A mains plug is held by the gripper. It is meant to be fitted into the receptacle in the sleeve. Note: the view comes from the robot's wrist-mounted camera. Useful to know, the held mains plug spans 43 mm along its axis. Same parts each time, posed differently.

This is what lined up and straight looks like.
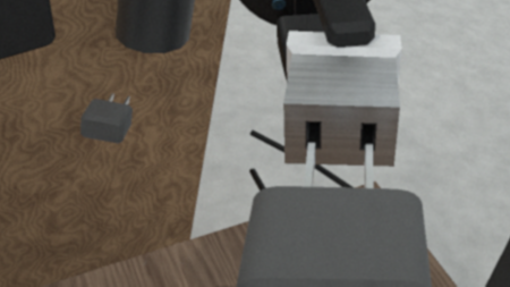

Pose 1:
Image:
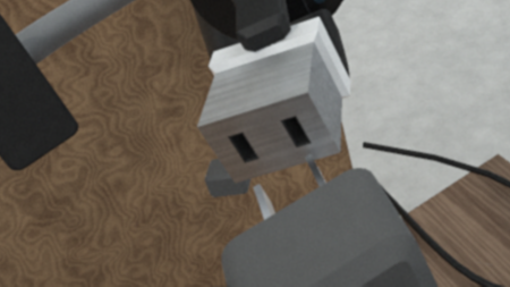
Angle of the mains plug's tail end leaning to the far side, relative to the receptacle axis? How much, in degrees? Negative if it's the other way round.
-12
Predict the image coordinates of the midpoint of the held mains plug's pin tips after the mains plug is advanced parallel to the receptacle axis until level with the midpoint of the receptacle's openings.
(288, 168)
